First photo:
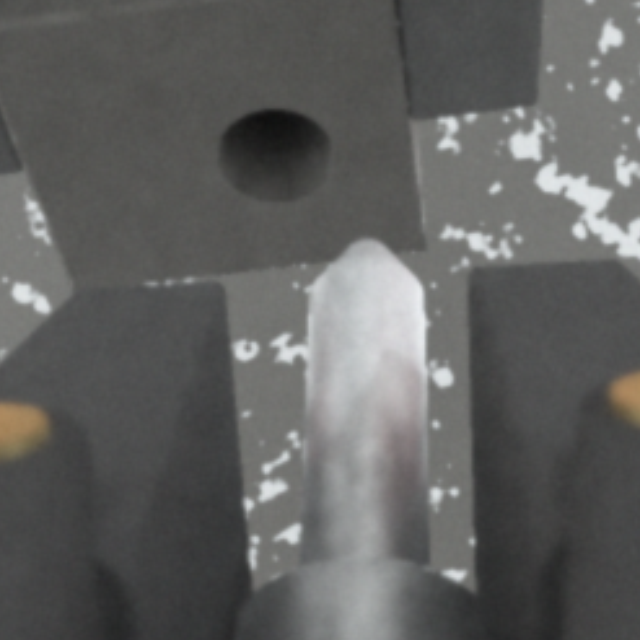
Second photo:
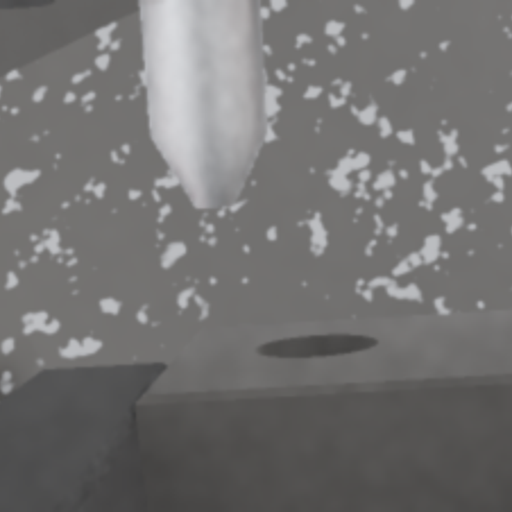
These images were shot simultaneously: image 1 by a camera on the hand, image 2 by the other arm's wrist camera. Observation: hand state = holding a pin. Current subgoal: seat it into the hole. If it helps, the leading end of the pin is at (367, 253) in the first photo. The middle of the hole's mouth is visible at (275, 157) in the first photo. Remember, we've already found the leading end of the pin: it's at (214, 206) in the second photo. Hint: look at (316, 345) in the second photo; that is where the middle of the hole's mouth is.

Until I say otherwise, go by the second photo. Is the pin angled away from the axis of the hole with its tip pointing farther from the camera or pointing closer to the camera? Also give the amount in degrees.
0 degrees

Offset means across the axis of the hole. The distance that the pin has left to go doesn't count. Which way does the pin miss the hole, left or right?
left

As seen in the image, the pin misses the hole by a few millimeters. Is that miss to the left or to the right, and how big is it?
To the left, 5.6 mm

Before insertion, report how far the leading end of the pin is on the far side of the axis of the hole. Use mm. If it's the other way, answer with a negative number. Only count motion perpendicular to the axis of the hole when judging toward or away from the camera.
+2.1

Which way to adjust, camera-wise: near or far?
Near.

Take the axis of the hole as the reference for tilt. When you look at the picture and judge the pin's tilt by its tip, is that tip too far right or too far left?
The tip is too far left.

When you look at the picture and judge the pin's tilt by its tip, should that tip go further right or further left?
The tip should go further right.
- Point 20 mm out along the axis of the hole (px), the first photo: (272, 377)
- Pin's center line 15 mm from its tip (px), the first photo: (365, 432)
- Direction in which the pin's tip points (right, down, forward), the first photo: [0.02, -0.80, 0.60]
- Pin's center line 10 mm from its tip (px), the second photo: (202, 34)
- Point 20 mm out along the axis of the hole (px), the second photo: (289, 5)
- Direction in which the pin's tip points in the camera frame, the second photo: [0.03, 0.94, 0.33]
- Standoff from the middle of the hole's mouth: 8.8 mm
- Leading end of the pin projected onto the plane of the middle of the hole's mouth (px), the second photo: (228, 346)
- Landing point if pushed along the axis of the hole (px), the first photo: (363, 163)
